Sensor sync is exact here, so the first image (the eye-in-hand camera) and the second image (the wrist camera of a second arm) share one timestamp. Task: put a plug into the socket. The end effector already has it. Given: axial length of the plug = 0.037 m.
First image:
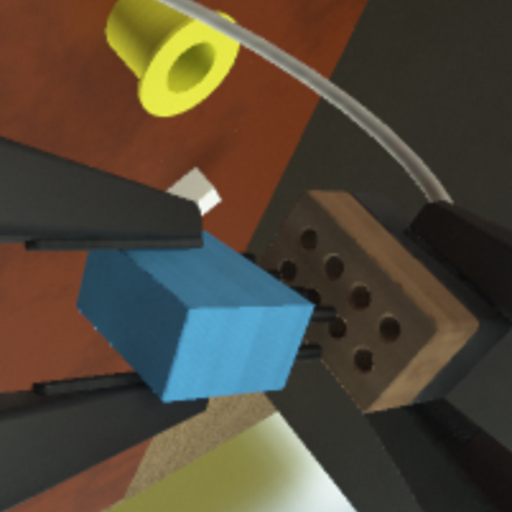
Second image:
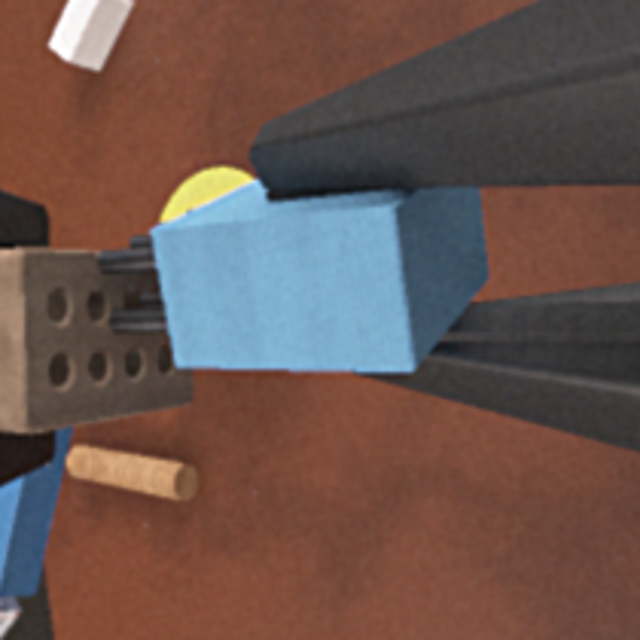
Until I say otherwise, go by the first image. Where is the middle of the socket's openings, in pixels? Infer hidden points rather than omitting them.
[333, 297]
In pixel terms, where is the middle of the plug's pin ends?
[281, 303]
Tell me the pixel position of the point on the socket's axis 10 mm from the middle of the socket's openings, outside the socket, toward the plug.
[295, 299]
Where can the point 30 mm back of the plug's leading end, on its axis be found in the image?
[156, 307]
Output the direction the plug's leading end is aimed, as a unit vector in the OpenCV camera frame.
[0.86, -0.02, 0.50]
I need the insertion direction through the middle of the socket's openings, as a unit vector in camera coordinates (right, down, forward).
[0.84, -0.05, 0.53]
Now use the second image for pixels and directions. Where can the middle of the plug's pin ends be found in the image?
[154, 267]
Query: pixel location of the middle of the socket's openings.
[117, 335]
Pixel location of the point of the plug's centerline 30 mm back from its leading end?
[384, 252]
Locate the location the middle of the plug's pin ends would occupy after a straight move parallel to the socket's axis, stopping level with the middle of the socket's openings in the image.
[149, 267]
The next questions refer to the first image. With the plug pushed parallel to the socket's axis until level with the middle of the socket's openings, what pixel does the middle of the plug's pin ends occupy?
[285, 303]
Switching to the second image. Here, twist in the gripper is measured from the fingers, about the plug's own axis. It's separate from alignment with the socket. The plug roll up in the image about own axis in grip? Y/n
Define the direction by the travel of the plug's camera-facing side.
Yes
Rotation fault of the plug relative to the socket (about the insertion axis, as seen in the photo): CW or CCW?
CCW
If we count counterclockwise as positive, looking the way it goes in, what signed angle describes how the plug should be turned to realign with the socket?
-16°
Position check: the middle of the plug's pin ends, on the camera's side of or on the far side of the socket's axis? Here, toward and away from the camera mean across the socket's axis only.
Far side
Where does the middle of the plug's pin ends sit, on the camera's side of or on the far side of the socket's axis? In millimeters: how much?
Far side, 8.0 mm
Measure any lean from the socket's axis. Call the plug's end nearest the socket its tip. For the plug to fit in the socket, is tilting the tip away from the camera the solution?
Yes
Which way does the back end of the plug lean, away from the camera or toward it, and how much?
Away from the camera, 2 degrees.
